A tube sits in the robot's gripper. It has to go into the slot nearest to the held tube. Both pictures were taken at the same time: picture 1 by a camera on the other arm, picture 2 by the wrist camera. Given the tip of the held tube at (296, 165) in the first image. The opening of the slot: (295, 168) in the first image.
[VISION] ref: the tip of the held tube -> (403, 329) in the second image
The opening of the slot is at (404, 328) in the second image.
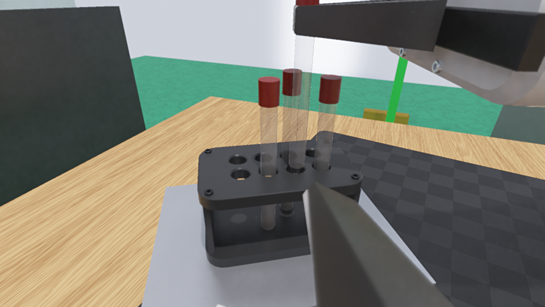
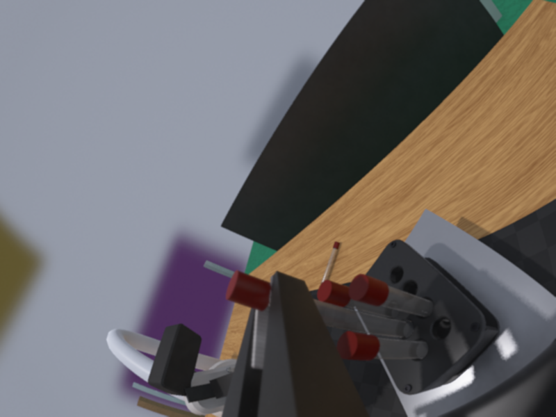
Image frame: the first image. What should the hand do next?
It's lined up and straight, so guide it straight in.
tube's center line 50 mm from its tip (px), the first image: (302, 69)
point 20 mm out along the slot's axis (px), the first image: (297, 133)
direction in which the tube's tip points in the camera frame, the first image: [-0.02, 0.88, 0.48]
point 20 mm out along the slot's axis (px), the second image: (380, 324)
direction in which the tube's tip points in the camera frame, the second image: [0.87, 0.42, 0.25]
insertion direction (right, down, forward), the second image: [0.87, 0.42, 0.25]
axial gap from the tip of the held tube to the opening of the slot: 1.8 mm
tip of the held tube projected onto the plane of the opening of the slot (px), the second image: (404, 329)
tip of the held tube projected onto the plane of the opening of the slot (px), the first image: (296, 168)
